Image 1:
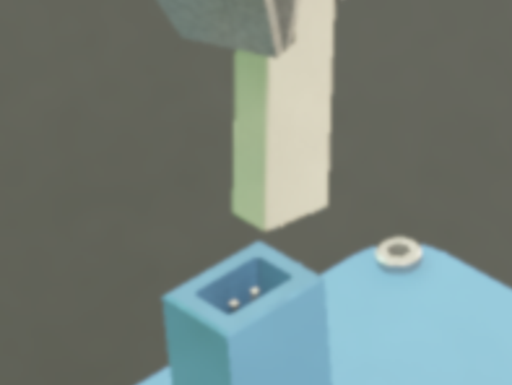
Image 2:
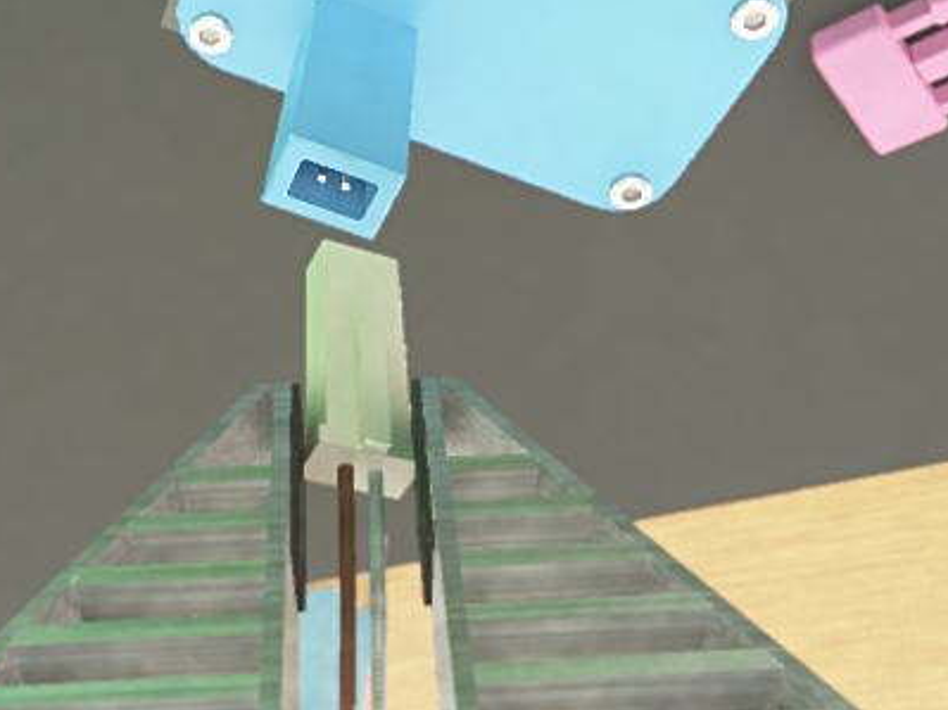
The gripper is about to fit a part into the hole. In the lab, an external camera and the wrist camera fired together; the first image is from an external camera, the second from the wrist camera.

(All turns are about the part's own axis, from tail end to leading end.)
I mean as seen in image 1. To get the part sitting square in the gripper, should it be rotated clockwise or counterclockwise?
counterclockwise

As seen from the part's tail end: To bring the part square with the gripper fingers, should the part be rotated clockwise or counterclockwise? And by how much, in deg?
counterclockwise, 24 deg

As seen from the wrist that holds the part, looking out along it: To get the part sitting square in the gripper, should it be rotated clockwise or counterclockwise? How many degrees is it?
counterclockwise, 24 deg

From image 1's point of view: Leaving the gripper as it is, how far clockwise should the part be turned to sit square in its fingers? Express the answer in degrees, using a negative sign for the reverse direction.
-24
